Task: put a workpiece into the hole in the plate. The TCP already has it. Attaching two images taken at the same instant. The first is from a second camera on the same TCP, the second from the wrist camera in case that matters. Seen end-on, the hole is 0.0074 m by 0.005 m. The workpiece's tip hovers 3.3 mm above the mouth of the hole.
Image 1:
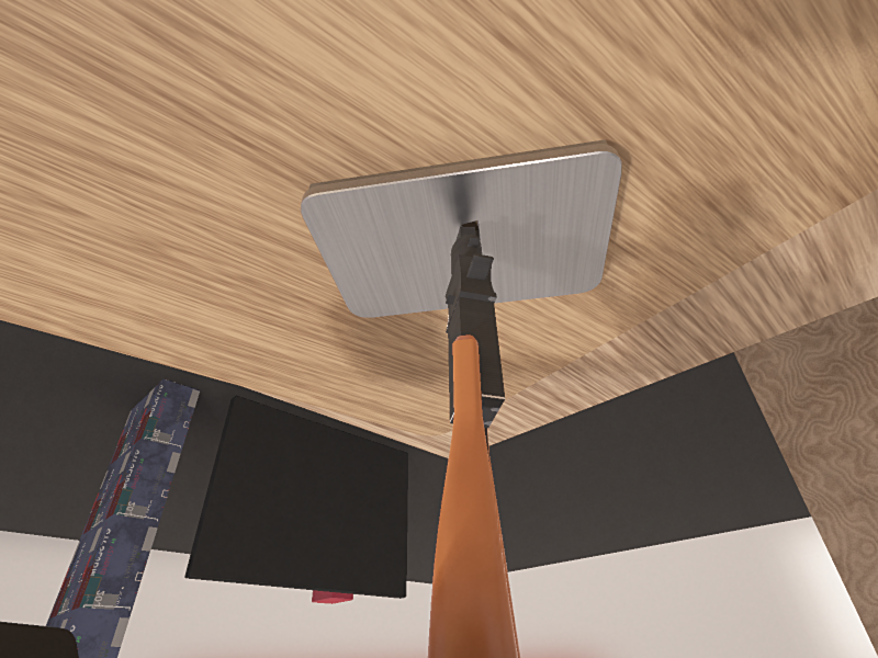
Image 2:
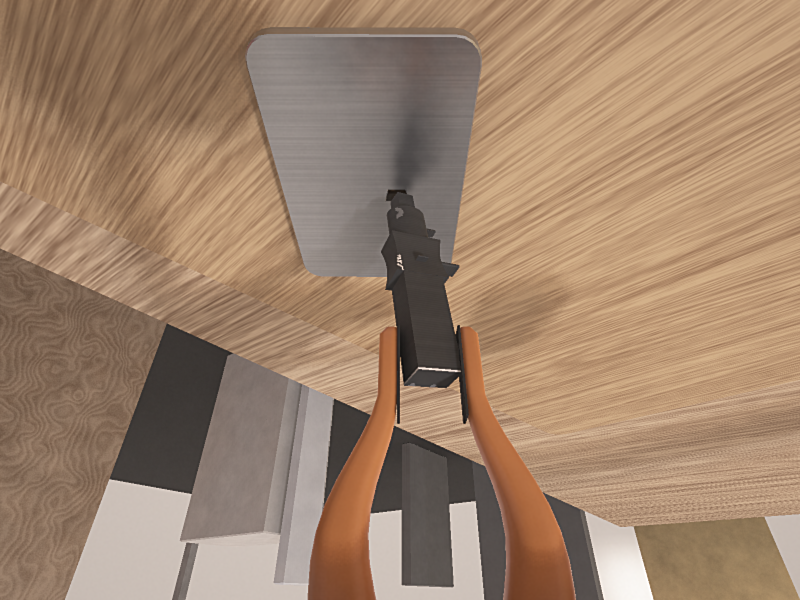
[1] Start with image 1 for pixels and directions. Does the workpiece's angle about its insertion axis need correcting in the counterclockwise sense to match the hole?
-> Yes.
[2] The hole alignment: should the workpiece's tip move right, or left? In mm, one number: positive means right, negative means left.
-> 1.8
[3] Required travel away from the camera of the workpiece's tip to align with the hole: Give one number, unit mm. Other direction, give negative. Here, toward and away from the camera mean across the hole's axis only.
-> 1.8
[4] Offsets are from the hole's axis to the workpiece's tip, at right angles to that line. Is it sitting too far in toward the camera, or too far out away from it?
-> Too far in toward the camera
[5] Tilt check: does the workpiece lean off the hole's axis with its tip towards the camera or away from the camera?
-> away
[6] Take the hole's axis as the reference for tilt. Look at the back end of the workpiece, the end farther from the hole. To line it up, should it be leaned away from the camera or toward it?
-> Away
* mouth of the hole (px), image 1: [470, 230]
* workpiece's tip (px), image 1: [464, 234]
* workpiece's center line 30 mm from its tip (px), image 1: [469, 303]
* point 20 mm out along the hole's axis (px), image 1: [475, 278]
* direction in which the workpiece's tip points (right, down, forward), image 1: [0.00, -0.73, 0.68]
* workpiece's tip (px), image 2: [402, 198]
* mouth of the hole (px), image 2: [396, 195]
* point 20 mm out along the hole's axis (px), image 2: [396, 241]
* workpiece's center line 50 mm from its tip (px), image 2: [425, 331]
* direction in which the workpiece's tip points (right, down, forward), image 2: [-0.11, -0.81, 0.57]
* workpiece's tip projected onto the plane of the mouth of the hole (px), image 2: [402, 191]
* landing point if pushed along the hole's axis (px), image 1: [464, 227]
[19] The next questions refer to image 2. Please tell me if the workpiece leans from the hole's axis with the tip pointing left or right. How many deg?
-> left, 7 degrees
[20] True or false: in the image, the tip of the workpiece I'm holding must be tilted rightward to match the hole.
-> True
